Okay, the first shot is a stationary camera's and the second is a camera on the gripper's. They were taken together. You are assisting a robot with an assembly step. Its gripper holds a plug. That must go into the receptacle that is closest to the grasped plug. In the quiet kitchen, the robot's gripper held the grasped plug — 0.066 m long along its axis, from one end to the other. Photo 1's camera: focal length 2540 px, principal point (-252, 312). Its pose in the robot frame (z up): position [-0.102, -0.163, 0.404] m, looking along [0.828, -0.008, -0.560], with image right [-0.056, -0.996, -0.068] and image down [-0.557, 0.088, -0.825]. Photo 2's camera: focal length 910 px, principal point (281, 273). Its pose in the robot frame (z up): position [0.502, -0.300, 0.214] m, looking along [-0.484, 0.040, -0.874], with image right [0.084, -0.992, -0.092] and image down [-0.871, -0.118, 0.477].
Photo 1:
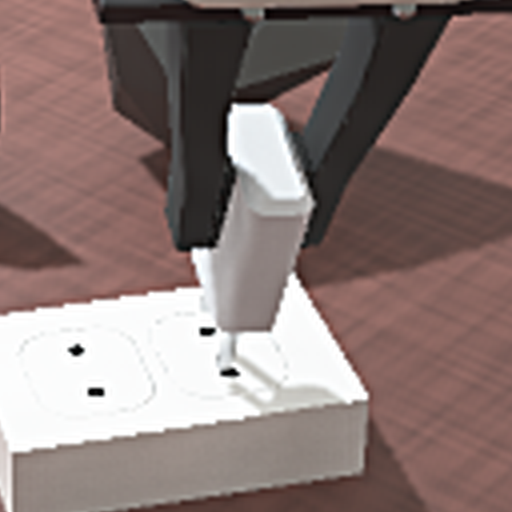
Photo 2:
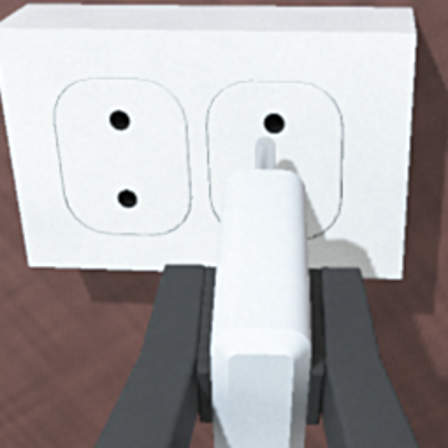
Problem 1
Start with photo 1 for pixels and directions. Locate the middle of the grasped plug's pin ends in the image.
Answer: (214, 336)
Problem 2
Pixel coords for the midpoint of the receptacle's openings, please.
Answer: (218, 351)
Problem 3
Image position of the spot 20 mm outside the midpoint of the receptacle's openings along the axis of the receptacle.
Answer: (221, 286)
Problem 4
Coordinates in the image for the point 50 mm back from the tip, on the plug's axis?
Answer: (254, 197)
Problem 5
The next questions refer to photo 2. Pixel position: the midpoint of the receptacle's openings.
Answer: (274, 164)
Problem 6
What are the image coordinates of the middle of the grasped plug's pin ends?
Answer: (264, 179)
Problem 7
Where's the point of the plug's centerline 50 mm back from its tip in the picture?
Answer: (261, 348)
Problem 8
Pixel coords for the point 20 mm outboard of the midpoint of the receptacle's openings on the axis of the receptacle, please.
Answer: (265, 200)
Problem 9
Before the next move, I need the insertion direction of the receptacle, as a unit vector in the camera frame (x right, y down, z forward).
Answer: [0.09, -0.48, 0.87]
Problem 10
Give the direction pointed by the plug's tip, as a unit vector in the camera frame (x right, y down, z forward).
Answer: [0.00, -0.68, 0.73]
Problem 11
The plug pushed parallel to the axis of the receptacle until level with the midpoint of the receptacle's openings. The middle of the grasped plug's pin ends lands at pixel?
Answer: (267, 169)
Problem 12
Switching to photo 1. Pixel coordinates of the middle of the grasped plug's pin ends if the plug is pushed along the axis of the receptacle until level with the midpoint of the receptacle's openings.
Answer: (213, 355)
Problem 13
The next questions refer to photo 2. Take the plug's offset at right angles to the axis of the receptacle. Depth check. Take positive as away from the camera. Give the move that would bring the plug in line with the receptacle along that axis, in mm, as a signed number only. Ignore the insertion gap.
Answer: -1.7
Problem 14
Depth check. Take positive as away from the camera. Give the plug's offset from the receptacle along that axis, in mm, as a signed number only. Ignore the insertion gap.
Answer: +1.7
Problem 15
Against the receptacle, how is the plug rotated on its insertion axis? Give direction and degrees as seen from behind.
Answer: Clockwise 3°
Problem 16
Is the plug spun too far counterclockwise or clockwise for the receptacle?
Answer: Clockwise
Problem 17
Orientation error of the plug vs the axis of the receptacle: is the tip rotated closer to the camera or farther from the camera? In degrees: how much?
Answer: Closer, 13°
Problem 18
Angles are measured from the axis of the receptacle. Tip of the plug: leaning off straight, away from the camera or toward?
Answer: Toward
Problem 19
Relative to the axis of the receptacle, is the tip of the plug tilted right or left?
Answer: Left
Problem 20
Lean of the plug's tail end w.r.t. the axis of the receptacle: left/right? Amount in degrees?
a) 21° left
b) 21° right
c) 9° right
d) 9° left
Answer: c
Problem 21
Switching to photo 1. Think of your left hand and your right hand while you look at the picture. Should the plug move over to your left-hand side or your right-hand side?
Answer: It should move over to the right-hand side.
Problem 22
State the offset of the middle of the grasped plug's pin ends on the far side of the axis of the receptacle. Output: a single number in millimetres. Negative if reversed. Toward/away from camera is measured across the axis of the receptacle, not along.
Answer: -1.8
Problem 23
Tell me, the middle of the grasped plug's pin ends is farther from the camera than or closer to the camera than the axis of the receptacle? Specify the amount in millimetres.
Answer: Closer, 1.8 mm
